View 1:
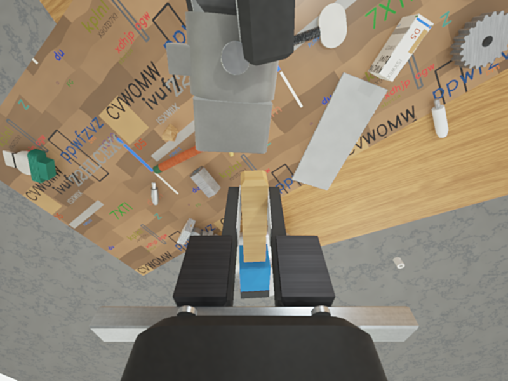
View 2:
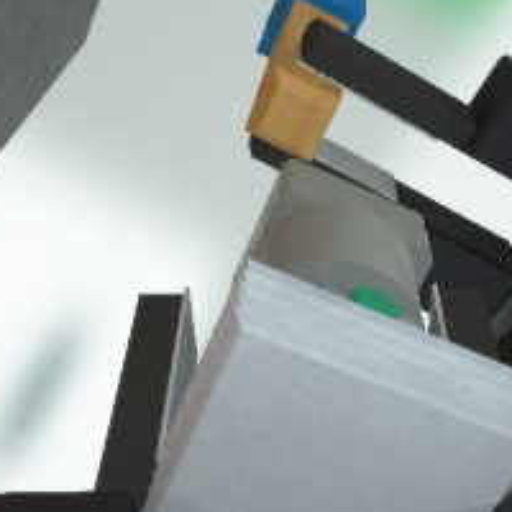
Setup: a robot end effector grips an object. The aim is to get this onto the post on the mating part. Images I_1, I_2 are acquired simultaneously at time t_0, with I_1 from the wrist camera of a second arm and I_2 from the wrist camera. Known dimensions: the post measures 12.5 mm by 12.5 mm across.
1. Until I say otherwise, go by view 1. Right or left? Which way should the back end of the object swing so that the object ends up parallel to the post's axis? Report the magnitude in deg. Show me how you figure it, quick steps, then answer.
Leading end at x=231, y=139
30 mm back along its center line: x=234, y=41
If it were straight, that would be at x=225, y=40
The difference has a component of 9.3 px right
At about 3.46 px/mm, that's 9.3 / 3.46 = 2.7 mm
Its back end leans asin(2.7 / 30) = 5° that way, so its leading end points left
=> Left, 5°
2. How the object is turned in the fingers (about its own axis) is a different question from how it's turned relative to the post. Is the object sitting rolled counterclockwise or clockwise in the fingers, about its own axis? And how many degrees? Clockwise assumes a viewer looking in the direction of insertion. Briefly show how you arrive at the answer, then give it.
Across its leading end, its midline runs from x=199, y=137 to x=262, y=140
Square in the fingers, that would run from x=200, y=143 to x=258, y=136
So it's rolled about 25° clockwise
=> Clockwise, 25°
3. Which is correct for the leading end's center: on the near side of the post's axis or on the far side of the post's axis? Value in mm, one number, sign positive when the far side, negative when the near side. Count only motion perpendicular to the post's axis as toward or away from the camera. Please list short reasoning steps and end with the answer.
View 1: leading end at x=231, y=139, post at x=253, y=175
View 2: leading end at x=326, y=251, post at x=291, y=119
Let g be the gap along the axis, d the offset away from view 1's camera, and s the offset to the right in view 1
s ≈ -8.7 mm
In view 1 it looks 13.0 mm out along the axis: 0.86 g + 0.51 d + 0.02 s = 13.0
In view 2 it looks 9.5 mm across the axis (right is positive): -0.97 d + 0.24 s = 9.5
Solving: g = 22.4 mm, d = -11.9 mm
=> -11.9
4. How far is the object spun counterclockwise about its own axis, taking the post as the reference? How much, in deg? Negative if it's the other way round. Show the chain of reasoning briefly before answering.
Across its leading end, its midline runs from x=199, y=137 to x=262, y=140
Matched to the post, that would run from x=199, y=137 to x=262, y=141
So it's rolled about 2° counterclockwise
=> 2
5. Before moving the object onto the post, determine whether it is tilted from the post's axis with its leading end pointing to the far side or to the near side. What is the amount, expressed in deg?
Near side, 1°
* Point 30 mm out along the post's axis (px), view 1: x=253, y=109
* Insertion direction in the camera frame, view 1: [0.00, 0.82, 0.57]
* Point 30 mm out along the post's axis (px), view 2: x=276, y=190
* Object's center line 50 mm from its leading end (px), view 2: x=322, y=428
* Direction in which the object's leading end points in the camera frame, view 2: [0.00, -0.46, 0.89]
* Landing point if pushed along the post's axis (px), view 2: x=331, y=192
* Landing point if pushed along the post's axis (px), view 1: x=234, y=190
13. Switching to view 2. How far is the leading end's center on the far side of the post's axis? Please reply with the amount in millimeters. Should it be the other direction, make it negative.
12.1
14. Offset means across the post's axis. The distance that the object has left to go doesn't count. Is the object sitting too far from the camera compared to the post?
Yes
